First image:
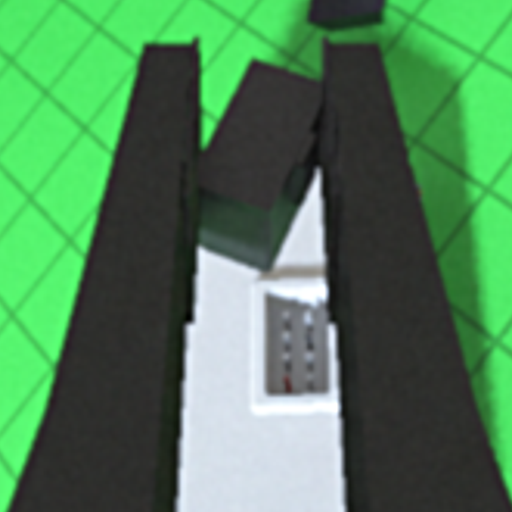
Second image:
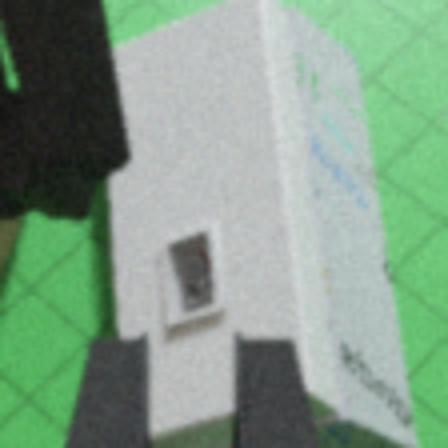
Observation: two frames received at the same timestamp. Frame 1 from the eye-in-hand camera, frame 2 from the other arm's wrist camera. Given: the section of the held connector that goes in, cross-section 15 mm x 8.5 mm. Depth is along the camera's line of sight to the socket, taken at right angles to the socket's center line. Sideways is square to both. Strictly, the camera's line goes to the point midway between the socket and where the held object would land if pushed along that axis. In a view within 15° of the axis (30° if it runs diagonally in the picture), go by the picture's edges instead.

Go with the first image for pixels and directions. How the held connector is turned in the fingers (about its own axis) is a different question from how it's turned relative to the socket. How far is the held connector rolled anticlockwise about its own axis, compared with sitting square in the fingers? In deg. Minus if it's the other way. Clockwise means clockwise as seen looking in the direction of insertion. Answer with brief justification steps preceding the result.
Across its leading end, its midline runs from [225, 193] to [296, 219]
Square in the fingers, that would run from [222, 206] to [299, 206]
So it's rolled about 23° clockwise
Final answer: -23
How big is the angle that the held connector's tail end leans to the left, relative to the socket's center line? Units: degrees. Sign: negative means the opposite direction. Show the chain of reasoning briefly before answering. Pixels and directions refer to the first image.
Leading end at [260, 206]
10 mm back along its center line: [260, 158]
If it were straight, that would be at [251, 159]
The difference has a component of 8.8 px to the right
At about 9.53 px/mm, that's 8.8 / 9.53 = 0.9 mm
Its tail end leans asin(0.9 / 10) = 5° that way, so its leading end points to the left
Final answer: -5
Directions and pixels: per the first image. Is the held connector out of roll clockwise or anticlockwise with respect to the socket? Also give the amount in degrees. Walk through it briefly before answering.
Across its leading end, its midline runs from [225, 193] to [296, 219]
Matched to the socket, that would run from [222, 206] to [299, 206]
So it's rolled about 23° clockwise
Final answer: Clockwise, 23°
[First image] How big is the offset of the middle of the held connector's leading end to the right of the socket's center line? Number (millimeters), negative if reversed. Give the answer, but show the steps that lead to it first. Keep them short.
Leading end at [260, 206], socket at [296, 340]
Gap along the axis ≈ 37.5 mm
Pushed straight in, it lands at [286, 347]
Its miss has a component of 10.9 px to the left
Scale that way ≈ 7.54 px/mm
Offset = 10.9 / 7.54 = 1.4 mm
Final answer: -1.4
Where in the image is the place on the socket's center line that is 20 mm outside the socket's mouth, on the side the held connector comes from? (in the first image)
[284, 271]
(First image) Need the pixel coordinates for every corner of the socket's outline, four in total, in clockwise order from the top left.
[263, 289], [327, 286], [331, 394], [264, 397]
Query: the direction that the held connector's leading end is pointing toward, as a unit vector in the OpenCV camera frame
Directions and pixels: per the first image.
[0.00, 0.60, 0.80]
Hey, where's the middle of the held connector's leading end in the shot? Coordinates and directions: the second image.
[80, 177]
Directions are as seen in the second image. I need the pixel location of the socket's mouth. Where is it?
[190, 273]
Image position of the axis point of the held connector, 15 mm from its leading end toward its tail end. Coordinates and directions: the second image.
[18, 138]
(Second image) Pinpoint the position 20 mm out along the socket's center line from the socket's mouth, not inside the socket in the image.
[132, 229]
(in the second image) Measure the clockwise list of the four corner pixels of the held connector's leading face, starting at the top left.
[73, 134], [112, 133], [88, 222], [49, 221]
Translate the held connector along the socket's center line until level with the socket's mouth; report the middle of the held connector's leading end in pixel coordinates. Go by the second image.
[196, 267]
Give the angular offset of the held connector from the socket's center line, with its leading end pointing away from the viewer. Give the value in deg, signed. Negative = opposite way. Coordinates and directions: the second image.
-3
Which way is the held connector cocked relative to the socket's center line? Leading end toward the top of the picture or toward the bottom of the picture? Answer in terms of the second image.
Up
